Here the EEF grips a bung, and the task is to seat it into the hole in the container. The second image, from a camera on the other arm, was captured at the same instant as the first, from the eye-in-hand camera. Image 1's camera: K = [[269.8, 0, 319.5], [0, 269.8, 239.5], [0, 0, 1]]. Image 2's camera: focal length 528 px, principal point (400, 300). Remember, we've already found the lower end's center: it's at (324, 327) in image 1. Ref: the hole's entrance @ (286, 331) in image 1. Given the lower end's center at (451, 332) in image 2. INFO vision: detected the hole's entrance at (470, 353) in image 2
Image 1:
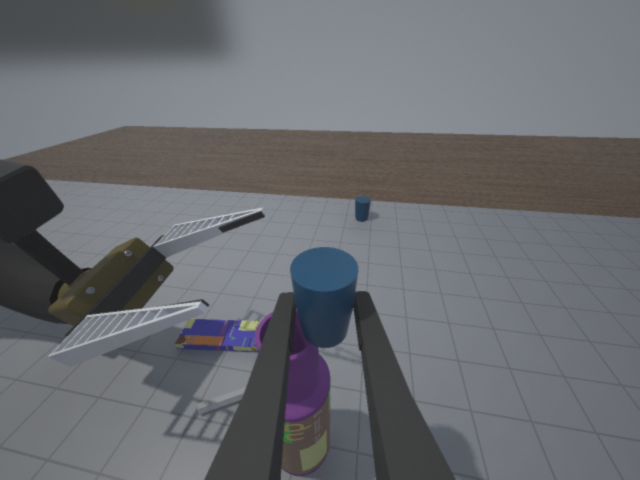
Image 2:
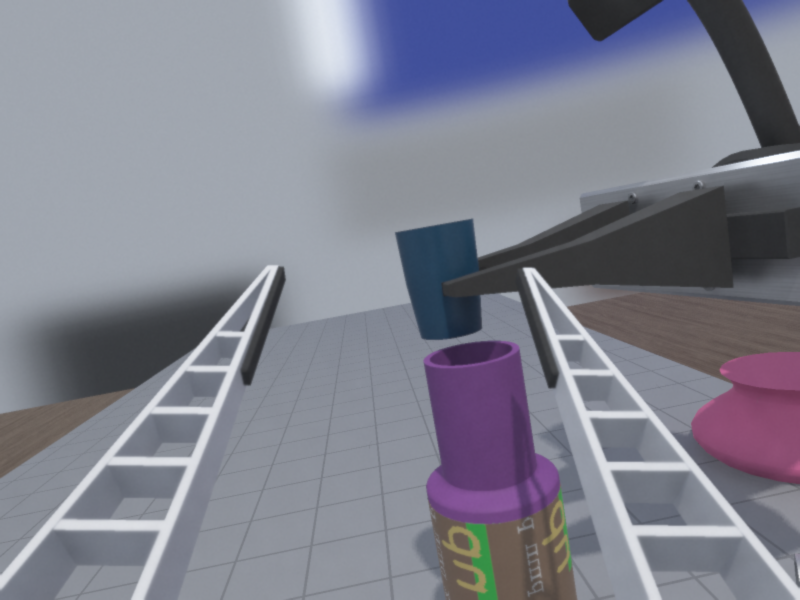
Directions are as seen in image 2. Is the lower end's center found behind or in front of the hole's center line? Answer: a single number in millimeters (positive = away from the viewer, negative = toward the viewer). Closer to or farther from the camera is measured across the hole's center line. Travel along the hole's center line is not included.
18
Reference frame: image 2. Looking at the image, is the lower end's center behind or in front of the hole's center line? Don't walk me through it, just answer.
Behind
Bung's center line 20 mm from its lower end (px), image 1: (324, 298)
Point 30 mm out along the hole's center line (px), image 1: (280, 286)
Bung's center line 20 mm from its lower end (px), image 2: (442, 275)
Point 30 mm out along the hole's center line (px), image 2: (455, 259)
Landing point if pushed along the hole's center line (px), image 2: (453, 343)
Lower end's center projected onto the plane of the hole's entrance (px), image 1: (324, 333)
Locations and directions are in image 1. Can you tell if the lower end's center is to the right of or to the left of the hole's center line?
Right
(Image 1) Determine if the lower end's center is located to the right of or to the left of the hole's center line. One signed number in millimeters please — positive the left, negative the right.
-18
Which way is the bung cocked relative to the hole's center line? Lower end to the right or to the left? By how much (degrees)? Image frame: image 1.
0 deg
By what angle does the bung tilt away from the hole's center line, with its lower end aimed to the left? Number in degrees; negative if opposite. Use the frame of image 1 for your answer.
0
